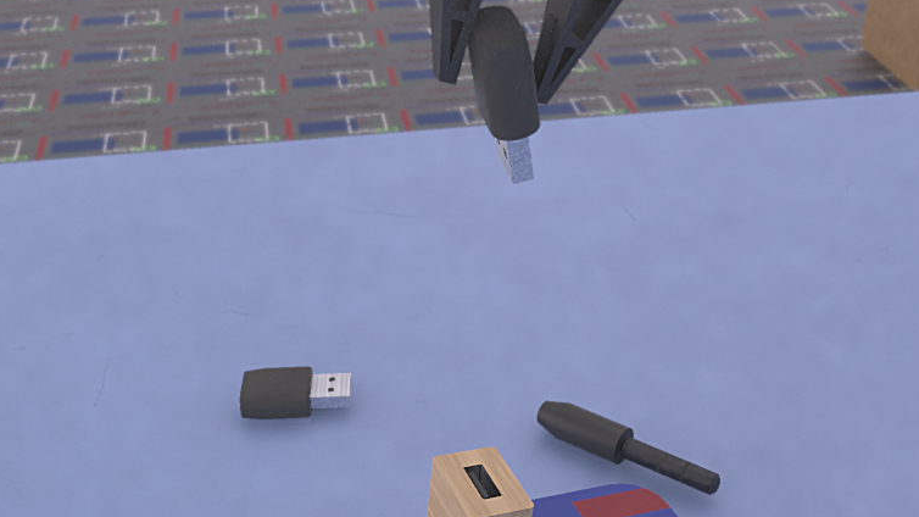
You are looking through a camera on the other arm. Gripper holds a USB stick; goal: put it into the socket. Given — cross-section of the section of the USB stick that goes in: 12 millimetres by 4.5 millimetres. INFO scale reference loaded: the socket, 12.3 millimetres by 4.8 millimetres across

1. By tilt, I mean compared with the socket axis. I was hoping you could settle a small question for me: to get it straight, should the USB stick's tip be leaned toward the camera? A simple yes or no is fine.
Yes
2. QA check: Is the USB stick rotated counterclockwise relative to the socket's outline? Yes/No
No
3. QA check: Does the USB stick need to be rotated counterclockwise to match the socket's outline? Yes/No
Yes
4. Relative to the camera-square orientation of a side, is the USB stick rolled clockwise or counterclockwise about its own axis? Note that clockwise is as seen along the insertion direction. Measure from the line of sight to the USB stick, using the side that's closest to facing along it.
Counterclockwise
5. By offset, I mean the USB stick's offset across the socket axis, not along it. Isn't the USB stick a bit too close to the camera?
No
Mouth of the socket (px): [482, 481]
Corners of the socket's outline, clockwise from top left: [462, 467], [481, 463], [502, 495], [483, 499]
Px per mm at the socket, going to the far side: 2.7
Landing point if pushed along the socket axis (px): [476, 473]
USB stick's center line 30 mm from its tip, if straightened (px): [533, 24]
